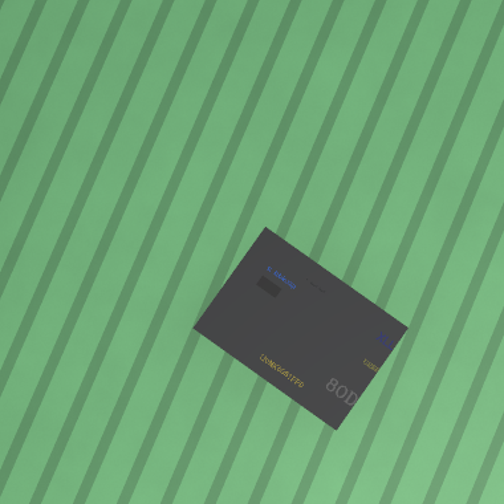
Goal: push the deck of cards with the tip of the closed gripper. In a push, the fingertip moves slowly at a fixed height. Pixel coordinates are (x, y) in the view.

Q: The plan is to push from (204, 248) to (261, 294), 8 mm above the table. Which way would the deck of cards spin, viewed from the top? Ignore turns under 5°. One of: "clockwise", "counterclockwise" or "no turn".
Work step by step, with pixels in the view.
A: In the view, it goes mostly right.
The center of mass is at (301, 327).
The push's line passes through the center of mass.
Pushing right, through the center of mass, slides it with almost no turn.
Answer: no turn
